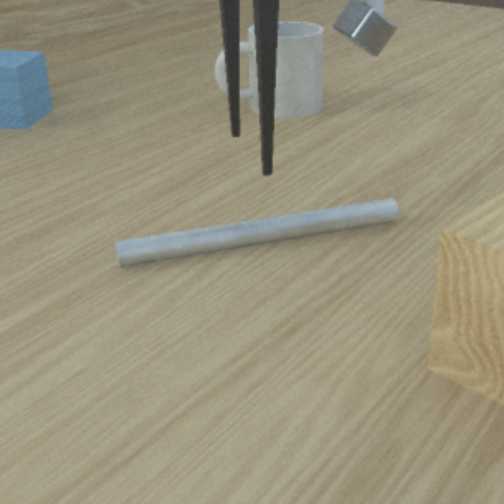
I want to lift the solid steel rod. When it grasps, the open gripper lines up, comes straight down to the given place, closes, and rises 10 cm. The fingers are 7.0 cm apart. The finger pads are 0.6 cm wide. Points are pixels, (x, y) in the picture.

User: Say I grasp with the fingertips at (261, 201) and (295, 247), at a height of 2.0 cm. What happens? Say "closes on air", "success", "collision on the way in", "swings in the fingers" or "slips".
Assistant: closes on air
